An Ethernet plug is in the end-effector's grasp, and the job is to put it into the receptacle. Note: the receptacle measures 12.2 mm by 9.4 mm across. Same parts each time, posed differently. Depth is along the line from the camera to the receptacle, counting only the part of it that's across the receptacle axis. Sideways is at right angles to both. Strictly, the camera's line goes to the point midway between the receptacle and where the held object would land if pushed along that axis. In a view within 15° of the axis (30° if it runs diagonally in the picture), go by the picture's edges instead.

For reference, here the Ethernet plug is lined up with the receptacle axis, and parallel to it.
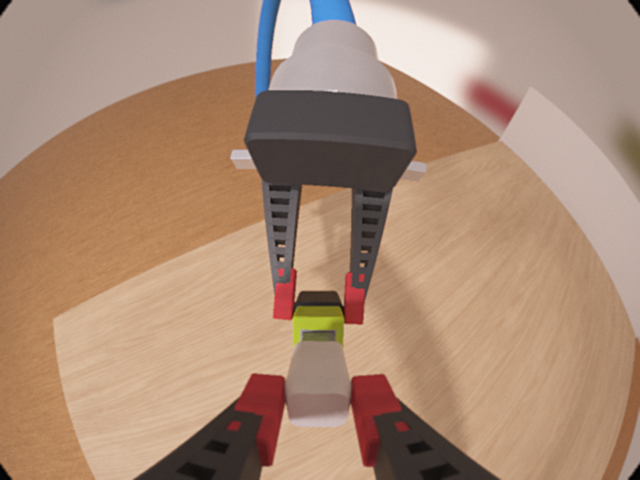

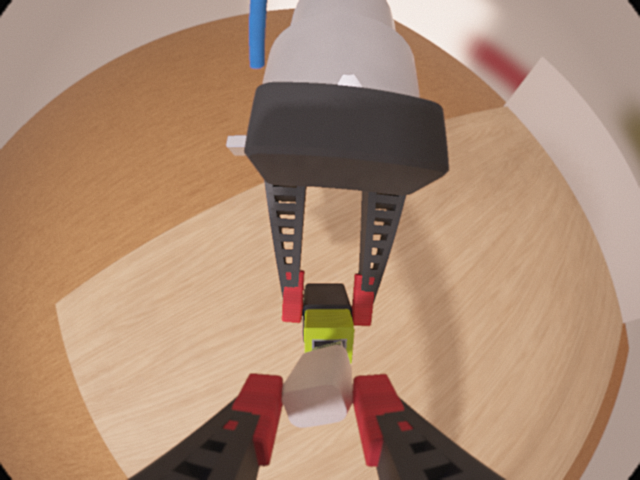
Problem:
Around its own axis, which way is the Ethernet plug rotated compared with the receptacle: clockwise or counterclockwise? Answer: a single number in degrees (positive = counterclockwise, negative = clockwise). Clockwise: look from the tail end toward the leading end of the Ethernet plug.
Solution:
18.0
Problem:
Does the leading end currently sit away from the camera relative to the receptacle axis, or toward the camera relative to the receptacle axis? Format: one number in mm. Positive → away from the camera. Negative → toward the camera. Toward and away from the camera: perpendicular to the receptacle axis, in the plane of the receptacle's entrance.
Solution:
0.0
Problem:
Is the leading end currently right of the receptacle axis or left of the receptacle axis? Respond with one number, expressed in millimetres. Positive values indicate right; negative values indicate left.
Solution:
-0.1
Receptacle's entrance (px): (329, 348)

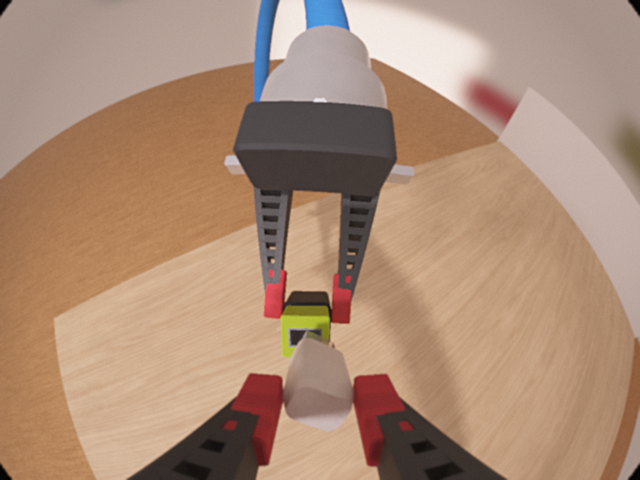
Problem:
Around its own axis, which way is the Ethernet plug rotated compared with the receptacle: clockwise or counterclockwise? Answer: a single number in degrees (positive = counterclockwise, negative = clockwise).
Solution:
-26.2
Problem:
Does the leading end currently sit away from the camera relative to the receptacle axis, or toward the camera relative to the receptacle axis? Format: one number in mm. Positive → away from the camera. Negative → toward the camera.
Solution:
-0.4
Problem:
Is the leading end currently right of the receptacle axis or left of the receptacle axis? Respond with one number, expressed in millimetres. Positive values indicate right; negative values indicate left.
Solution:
4.7
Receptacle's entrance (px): (305, 337)

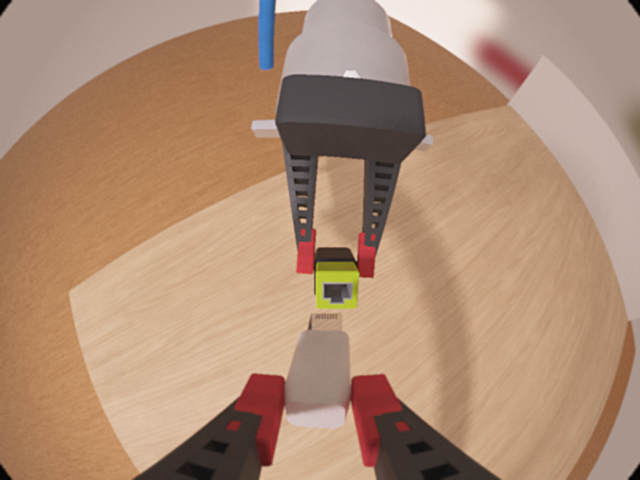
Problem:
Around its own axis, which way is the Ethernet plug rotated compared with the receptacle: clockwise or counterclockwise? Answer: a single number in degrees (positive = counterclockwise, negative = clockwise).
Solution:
2.1
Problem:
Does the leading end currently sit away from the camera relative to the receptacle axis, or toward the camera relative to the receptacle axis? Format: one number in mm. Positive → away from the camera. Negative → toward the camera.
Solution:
1.8
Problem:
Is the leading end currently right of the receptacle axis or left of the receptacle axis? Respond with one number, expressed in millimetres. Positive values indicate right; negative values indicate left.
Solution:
-5.4
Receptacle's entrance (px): (337, 291)

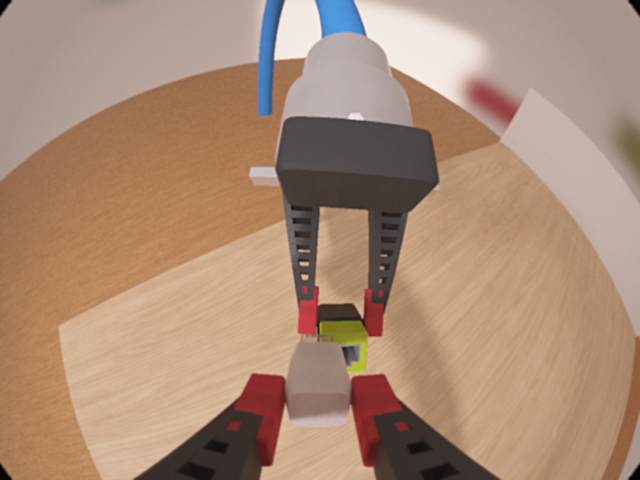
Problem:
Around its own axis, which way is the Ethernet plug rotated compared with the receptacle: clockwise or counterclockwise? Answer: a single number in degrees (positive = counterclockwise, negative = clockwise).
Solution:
-0.4
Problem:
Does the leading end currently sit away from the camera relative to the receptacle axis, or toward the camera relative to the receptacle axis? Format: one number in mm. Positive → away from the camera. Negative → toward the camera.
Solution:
-9.5
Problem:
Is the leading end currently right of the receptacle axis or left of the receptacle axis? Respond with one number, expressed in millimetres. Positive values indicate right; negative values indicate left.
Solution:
-10.3
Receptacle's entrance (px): (343, 353)

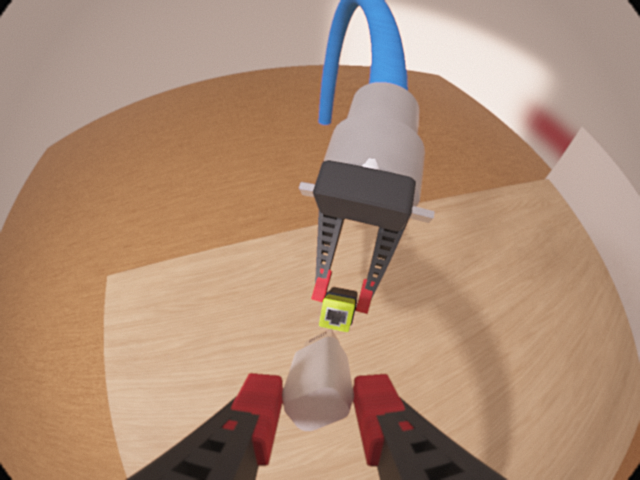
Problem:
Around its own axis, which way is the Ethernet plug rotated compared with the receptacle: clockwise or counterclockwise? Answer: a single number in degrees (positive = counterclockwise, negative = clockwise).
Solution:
40.4
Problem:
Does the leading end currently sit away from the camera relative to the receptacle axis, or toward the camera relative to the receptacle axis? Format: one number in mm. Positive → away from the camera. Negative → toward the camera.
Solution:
-5.5
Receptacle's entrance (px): (336, 315)

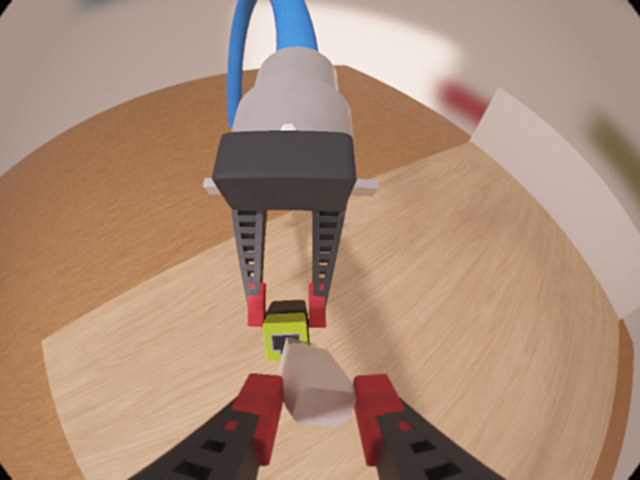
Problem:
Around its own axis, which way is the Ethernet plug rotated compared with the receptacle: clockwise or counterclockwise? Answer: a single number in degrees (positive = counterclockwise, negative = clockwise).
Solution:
-18.7
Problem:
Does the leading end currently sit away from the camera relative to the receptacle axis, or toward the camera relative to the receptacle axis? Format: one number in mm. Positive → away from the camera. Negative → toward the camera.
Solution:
-4.4
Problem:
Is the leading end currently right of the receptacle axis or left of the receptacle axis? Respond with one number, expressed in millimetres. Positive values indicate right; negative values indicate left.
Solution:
5.6
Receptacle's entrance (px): (285, 342)

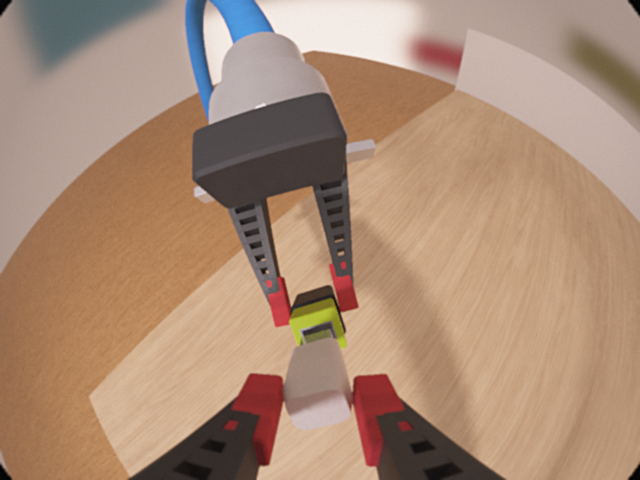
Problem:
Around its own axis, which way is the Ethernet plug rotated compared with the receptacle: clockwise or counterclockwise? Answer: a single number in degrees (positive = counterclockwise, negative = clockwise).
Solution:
0.0
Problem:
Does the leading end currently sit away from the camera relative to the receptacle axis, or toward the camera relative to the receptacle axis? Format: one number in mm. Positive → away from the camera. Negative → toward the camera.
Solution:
0.2
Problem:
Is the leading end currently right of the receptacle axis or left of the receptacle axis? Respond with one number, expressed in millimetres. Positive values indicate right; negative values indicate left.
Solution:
-0.2
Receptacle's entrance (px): (318, 334)
